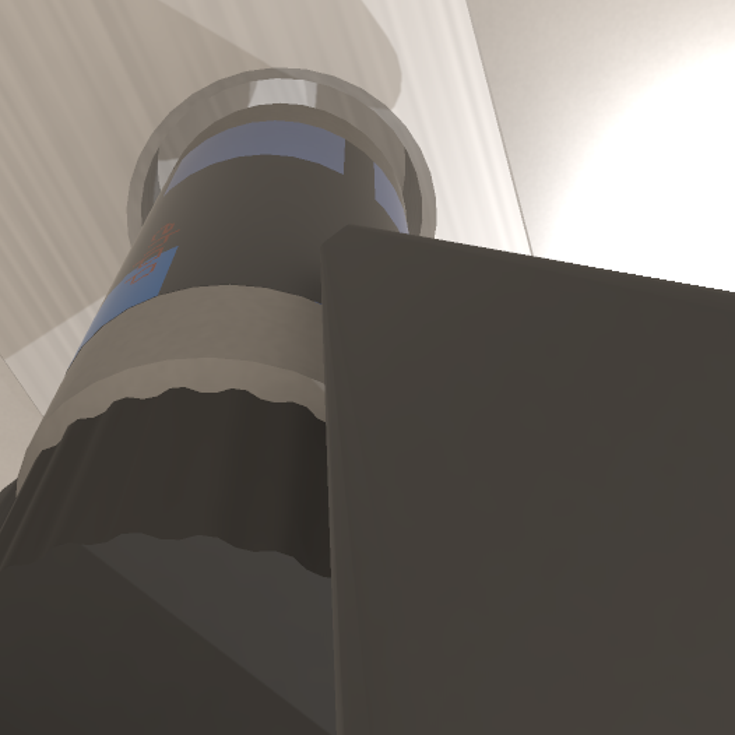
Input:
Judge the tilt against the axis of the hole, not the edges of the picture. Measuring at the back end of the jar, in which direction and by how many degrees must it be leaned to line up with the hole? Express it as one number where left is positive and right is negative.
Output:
-4°

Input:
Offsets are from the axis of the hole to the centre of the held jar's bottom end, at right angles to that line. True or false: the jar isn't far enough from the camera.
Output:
True
